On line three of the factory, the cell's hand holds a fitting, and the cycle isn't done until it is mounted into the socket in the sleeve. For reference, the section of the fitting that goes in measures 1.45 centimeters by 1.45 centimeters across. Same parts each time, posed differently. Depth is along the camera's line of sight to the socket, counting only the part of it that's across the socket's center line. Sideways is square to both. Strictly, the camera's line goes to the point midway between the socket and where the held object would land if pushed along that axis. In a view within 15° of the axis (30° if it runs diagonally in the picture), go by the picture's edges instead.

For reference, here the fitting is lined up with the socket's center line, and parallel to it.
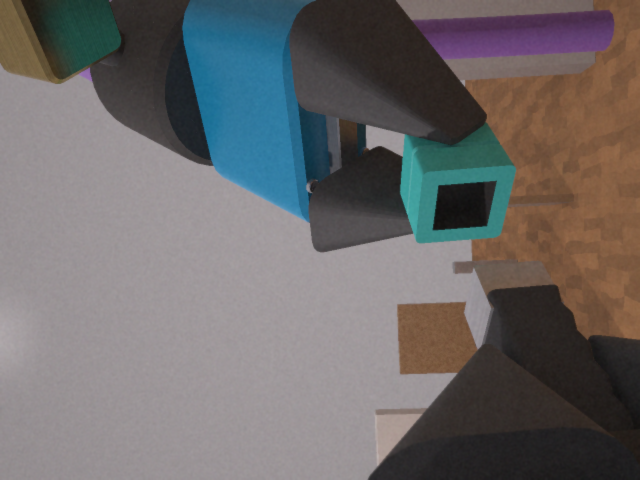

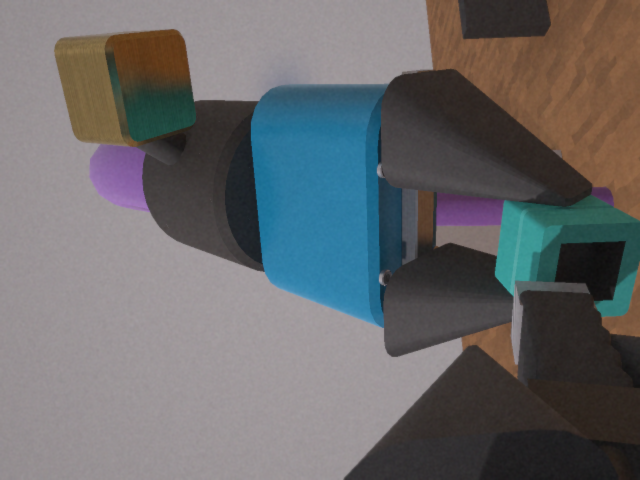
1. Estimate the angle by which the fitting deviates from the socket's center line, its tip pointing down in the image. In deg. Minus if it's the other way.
-12
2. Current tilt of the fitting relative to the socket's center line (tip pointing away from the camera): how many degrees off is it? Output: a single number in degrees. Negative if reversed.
13
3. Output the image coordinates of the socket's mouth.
[587, 272]

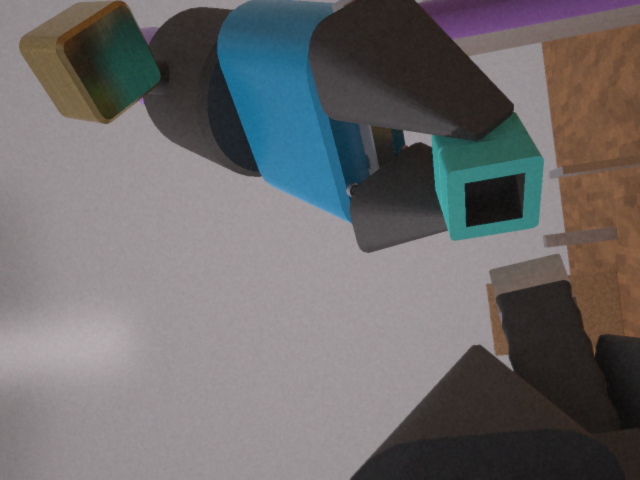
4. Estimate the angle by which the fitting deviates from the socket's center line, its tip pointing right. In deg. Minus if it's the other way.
5
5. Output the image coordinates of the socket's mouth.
[494, 201]

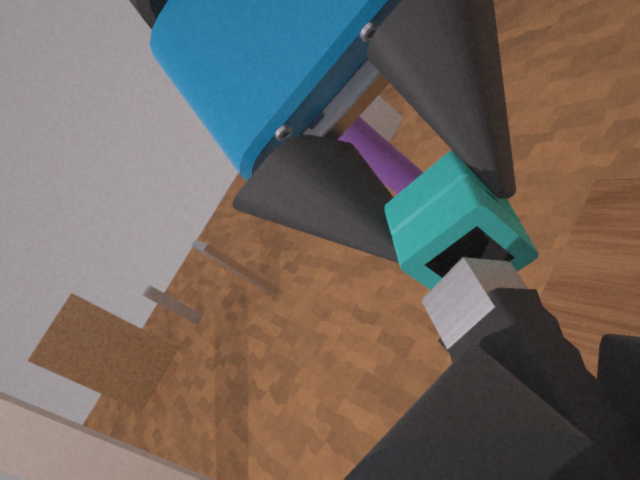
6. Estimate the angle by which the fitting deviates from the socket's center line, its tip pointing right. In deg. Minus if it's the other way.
-9
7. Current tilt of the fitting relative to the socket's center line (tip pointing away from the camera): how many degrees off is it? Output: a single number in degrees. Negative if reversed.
-16
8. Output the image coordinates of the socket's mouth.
[469, 261]

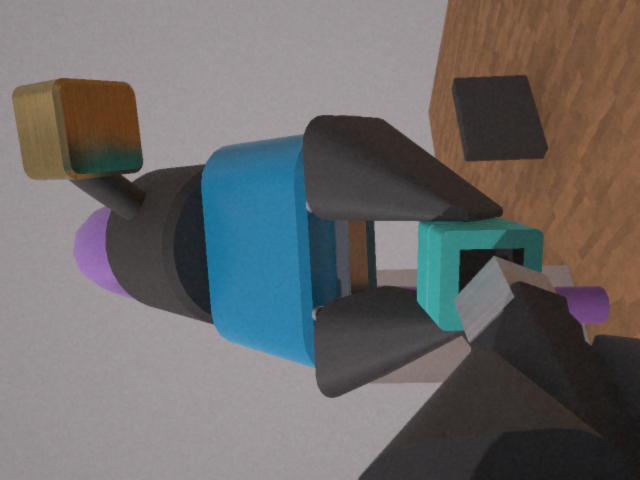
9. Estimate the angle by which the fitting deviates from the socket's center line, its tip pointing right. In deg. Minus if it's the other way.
-2
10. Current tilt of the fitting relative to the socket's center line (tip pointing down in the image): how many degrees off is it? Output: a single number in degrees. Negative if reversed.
-31
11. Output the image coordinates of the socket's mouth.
[490, 280]

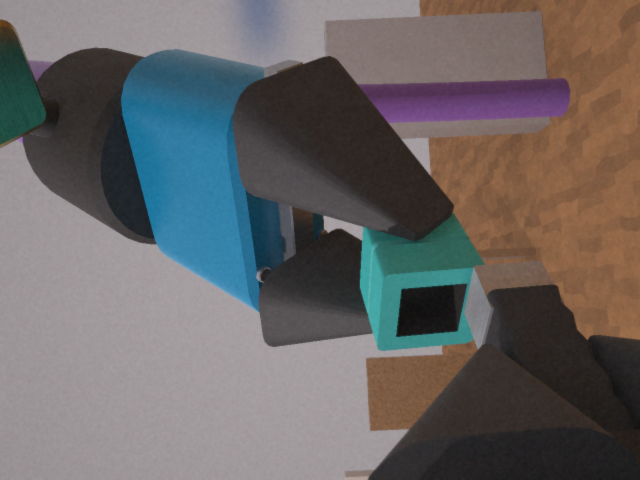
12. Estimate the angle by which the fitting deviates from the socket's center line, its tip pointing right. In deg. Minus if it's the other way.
5
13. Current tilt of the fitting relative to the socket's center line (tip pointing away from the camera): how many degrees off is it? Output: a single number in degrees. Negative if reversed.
-3
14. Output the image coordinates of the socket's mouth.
[430, 311]

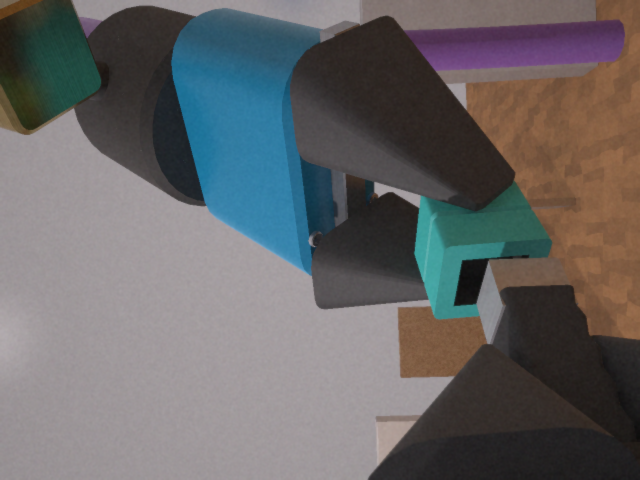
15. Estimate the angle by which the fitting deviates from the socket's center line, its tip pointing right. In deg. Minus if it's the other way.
5
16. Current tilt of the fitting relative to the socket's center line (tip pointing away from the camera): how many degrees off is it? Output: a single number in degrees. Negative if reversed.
-3
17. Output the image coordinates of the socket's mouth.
[490, 281]

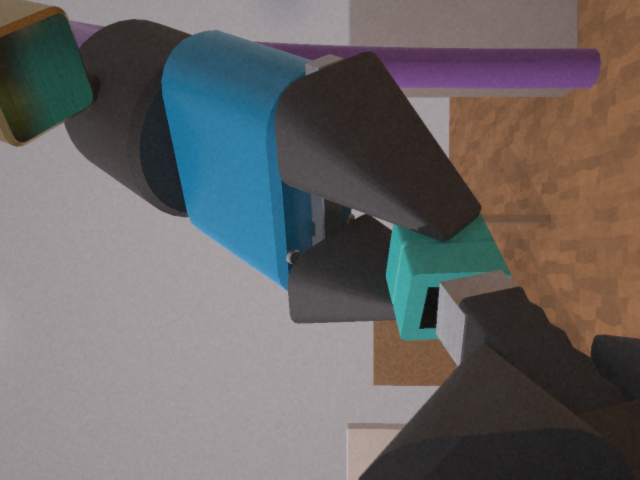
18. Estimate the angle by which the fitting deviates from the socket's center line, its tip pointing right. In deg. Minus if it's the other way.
-13
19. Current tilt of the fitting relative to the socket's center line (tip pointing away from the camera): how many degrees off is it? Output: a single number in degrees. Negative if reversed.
5
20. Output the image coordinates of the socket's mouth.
[453, 307]
